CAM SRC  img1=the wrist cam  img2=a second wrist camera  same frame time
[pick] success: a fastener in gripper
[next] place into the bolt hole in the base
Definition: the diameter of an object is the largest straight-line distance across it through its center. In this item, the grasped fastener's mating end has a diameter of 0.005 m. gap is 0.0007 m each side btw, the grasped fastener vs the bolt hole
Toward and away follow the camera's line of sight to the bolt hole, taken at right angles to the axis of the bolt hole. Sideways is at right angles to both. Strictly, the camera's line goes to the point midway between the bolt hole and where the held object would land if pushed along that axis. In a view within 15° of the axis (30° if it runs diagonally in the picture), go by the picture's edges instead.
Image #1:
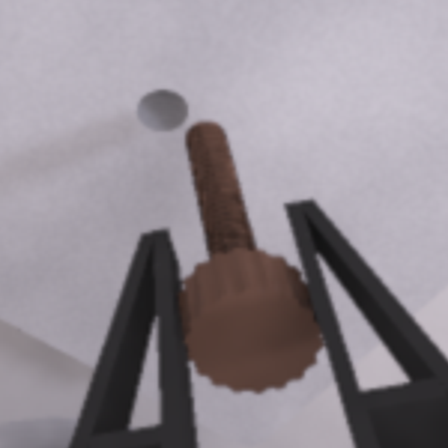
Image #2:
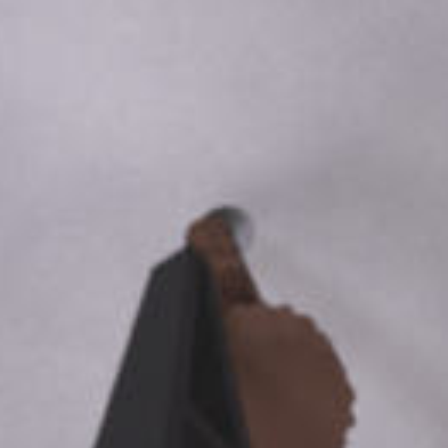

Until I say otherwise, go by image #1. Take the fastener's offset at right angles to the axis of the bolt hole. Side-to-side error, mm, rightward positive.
4.6 mm
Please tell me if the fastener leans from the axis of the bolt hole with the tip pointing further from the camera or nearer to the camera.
further
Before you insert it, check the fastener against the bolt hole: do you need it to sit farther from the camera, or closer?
Farther
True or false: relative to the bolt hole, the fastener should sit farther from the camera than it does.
True
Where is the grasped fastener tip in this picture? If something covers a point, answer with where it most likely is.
(205, 136)
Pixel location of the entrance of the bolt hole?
(162, 111)
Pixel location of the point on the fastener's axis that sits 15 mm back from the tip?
(228, 236)
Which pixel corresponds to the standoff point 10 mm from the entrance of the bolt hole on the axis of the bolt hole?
(170, 169)
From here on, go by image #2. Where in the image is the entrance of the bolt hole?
(226, 234)
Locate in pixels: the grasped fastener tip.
(208, 238)
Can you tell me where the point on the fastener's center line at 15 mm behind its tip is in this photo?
(240, 320)
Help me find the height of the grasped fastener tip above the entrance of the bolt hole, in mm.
7.0
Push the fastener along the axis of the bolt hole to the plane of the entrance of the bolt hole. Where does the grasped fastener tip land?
(193, 207)
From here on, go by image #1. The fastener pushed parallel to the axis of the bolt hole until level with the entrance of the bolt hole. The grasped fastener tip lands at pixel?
(197, 97)
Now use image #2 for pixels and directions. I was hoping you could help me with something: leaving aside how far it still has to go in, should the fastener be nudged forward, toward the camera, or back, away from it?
back
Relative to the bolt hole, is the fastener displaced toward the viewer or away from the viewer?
Toward the viewer
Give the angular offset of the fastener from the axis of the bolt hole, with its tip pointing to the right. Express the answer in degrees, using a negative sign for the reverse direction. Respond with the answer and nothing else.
2
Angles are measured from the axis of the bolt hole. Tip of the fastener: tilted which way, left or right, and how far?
2° to the right
